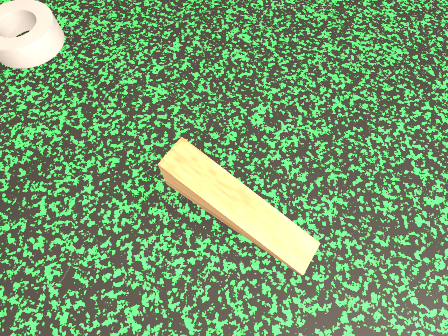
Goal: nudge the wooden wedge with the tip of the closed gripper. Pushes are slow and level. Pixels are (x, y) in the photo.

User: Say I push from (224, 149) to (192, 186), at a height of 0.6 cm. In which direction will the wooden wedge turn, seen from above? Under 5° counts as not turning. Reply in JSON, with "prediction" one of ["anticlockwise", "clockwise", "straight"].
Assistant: {"prediction": "anticlockwise"}
